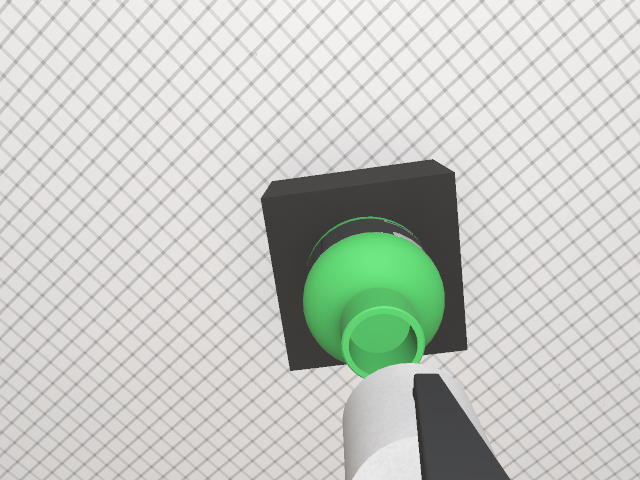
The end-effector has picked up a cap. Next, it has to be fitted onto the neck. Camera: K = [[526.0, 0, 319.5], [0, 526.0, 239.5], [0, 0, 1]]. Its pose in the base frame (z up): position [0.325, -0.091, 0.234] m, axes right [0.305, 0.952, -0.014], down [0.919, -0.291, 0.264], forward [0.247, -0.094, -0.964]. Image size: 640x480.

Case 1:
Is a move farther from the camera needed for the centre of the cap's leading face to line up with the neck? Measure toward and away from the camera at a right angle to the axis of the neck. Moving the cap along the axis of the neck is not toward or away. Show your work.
Leading end at (407, 421), neck at (383, 345)
Gap along the axis ≈ 38.7 mm
Pushed straight on, it lands at (390, 351)
Its miss has a component of 7.0 px farther from the camera
Scale that way ≈ 2.75 px/mm
Offset = 7.0 / 2.75 = 2.5 mm
=> No

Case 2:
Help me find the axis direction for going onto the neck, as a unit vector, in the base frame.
[0.00, 0.00, -1.00]

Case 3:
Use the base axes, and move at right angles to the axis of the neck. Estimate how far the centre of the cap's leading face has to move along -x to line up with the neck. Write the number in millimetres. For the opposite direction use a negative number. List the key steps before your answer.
Move right ≈ -1.8 mm, along [0.07, 1.00, 0.00]
Move farther from the camera ≈ -2.5 mm, along [1.00, -0.07, 0.00]
x: -1.8 × 0.07 + -2.5 × 1.0 = -2.6 mm
=> 2.6

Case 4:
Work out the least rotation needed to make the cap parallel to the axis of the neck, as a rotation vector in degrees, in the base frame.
[0, 0, 0]

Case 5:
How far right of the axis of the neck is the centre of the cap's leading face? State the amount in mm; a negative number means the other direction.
1.8

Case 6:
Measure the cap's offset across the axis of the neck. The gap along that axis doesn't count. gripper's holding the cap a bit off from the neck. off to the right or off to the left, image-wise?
to the right
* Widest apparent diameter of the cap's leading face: 130 px
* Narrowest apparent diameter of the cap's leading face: 112 px
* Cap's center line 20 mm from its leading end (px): (420, 474)
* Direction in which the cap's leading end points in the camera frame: [0.01, -0.26, 0.97]
